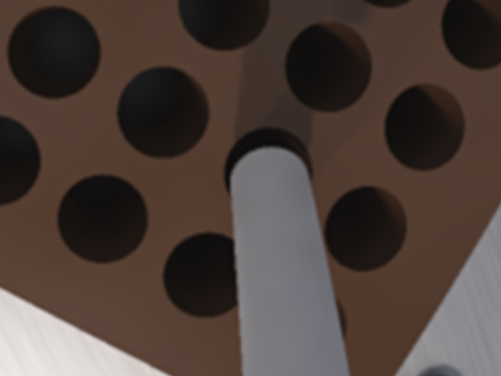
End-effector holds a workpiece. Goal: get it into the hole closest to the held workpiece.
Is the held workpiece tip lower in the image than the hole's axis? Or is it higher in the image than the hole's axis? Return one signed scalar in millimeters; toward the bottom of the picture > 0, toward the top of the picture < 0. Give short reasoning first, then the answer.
Tip at (269, 179), hole at (268, 172)
Gap along the axis ≈ 2.6 mm
Pushed straight in, it lands at (266, 177)
Its miss has a component of 5.2 px toward the bottom of the picture
Scale that way ≈ 4.89 px/mm
Offset = 5.2 / 4.89 = 1.1 mm
=> 1.1

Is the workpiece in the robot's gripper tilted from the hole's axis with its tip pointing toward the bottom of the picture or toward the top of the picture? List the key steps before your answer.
Tip at (269, 179)
50 mm back along its center line: (291, 342)
If it were straight, that would be at (336, 239)
The difference has a component of 108.7 px toward the bottom of the picture
At about 6.41 px/mm, that's 108.7 / 6.41 = 17.0 mm
Its rear end leans asin(17.0 / 50) = 20° that way, so its tip points toward the top of the picture
=> up
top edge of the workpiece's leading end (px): (271, 148)
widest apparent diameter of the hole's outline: 91 px
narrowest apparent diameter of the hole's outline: 87 px
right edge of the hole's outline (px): (312, 172)
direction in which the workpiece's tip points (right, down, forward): [0.10, -0.51, 0.85]
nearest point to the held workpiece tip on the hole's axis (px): (271, 174)
